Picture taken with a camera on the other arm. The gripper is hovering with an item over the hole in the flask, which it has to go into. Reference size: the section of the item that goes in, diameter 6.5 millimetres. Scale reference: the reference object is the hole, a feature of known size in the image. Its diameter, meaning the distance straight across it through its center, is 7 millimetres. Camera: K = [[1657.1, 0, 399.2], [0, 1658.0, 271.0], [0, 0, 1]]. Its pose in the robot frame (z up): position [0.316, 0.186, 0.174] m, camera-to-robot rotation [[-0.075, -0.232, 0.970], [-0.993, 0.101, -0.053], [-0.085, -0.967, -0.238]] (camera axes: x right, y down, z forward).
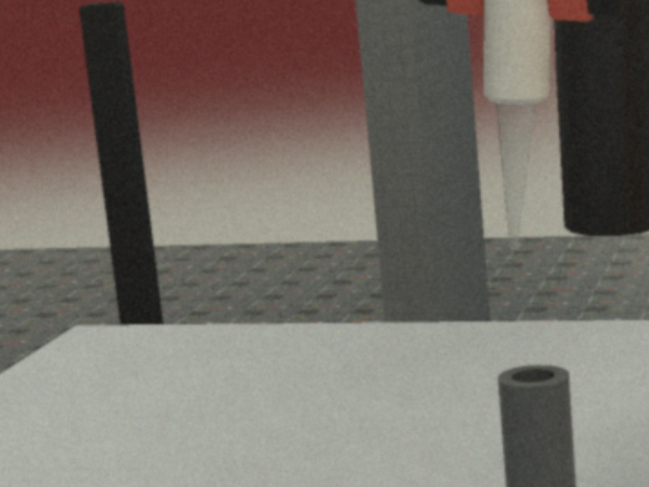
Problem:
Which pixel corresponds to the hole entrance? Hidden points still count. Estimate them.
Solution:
x=533, y=375
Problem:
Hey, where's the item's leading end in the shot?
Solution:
x=513, y=248
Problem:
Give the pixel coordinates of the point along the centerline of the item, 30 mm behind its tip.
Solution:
x=516, y=64
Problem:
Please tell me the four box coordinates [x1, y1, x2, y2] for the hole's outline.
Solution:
[511, 369, 554, 382]
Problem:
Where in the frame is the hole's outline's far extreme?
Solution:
x=532, y=369
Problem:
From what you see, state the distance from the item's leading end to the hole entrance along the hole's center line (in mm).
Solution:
20.5 mm
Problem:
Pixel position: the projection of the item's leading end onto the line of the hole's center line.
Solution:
x=524, y=253
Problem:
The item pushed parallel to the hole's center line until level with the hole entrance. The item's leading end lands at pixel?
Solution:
x=522, y=368
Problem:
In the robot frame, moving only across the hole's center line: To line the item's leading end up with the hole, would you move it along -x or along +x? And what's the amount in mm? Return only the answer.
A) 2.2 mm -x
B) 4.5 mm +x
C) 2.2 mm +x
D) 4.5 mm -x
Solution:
D
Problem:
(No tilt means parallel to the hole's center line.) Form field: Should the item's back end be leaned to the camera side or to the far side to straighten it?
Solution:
The back end should be leaned 2° to the far side.
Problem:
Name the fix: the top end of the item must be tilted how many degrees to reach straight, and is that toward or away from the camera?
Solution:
2 degrees away from the camera
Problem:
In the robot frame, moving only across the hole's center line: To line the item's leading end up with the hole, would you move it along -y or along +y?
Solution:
-y
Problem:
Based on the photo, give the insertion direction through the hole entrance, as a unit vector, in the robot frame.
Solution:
[0.00, 0.00, -1.00]
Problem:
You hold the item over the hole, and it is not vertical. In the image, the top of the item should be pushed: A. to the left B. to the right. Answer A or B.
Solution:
A
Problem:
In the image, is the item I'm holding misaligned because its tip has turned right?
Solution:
No
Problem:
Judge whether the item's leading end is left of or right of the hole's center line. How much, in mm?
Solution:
left, 1.7 mm
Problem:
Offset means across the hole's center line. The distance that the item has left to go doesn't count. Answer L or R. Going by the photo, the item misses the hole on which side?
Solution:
L
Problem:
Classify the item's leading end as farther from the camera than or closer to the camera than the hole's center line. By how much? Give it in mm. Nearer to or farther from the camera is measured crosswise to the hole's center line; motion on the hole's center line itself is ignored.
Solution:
farther, 4.3 mm
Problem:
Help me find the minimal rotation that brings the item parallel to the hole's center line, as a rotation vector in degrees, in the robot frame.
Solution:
[-5, 3, 0]
